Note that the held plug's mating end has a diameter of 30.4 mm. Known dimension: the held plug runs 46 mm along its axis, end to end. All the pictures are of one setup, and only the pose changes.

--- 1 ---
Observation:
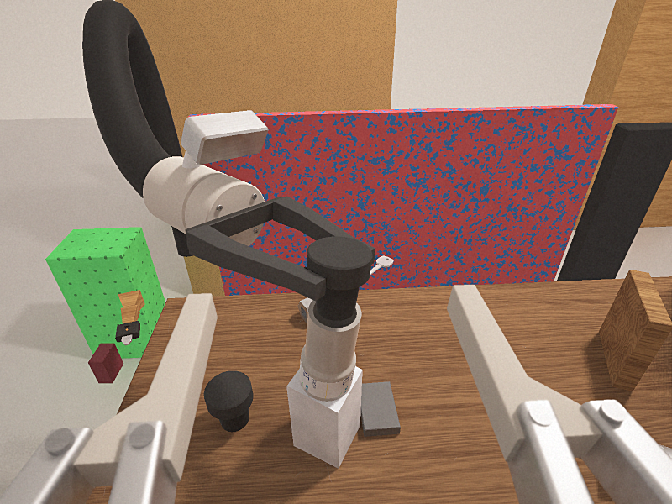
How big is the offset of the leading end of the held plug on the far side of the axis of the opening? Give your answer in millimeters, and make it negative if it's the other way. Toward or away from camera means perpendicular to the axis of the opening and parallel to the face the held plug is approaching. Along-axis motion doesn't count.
0
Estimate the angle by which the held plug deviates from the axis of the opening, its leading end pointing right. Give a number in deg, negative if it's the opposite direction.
2.9
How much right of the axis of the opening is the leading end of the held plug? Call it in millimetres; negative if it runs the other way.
0
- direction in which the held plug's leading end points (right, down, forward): [-0.06, 0.87, 0.49]

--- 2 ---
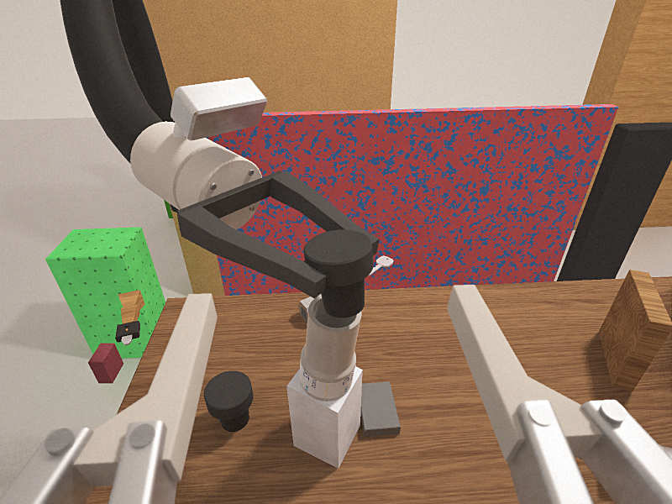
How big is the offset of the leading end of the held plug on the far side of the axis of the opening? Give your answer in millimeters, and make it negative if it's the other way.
-7
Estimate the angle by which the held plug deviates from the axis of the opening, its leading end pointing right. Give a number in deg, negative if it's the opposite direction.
12.0
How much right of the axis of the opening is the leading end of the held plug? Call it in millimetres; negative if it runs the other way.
6
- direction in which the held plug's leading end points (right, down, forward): [0.10, 0.86, 0.50]

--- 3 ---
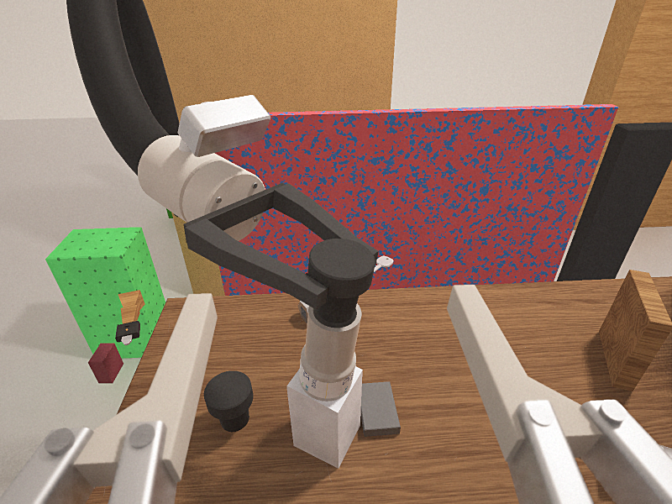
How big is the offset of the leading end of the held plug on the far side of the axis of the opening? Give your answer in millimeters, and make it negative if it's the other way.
0
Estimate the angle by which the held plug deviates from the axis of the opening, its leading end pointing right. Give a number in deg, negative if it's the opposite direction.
0.0
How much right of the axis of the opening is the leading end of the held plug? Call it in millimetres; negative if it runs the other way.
0
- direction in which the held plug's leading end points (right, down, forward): [-0.10, 0.79, 0.60]

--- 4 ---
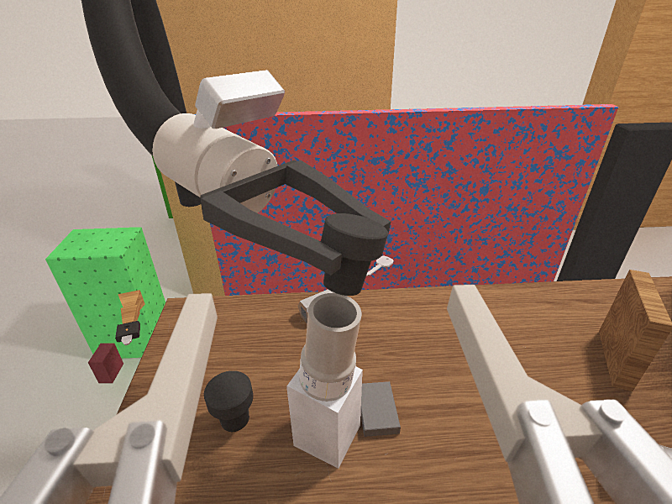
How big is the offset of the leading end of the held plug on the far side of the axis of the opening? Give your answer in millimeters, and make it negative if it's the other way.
10
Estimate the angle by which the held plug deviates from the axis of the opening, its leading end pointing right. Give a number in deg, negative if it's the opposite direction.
-4.8
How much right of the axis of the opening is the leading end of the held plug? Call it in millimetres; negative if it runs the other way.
3
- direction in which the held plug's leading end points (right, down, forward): [-0.20, 0.90, 0.39]

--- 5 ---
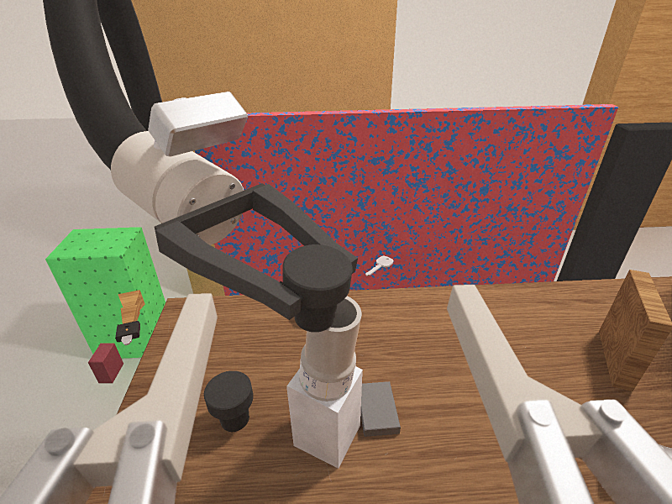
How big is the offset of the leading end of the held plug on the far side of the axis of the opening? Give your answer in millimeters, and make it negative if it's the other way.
-11
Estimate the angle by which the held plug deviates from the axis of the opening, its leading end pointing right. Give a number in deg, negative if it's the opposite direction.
1.2
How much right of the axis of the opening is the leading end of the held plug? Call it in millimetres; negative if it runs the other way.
-14
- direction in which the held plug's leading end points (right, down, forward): [-0.08, 0.78, 0.62]

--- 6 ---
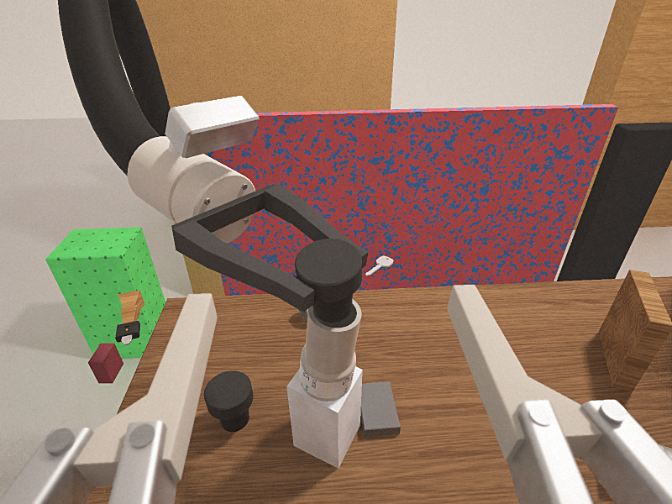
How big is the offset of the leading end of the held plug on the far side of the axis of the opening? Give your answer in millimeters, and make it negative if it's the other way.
2
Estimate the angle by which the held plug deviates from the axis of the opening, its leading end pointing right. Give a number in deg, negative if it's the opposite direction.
8.3
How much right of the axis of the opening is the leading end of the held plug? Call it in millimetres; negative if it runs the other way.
-2
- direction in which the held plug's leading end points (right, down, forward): [0.06, 0.73, 0.68]

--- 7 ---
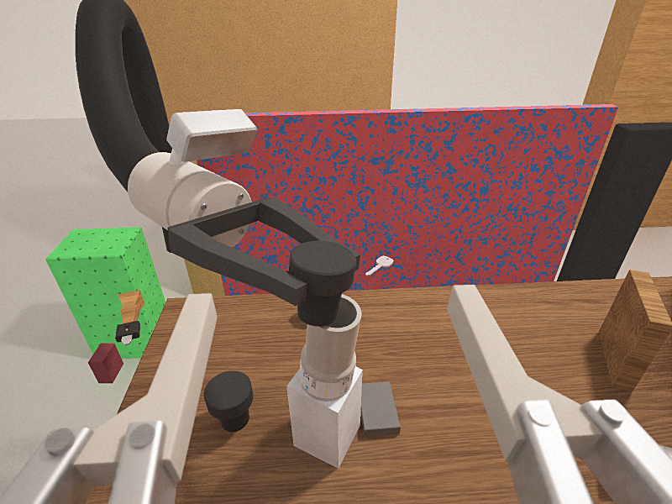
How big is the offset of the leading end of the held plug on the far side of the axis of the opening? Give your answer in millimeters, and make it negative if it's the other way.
-6
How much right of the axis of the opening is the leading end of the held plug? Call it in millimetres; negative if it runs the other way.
-12
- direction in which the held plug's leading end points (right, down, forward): [-0.10, 0.87, 0.49]
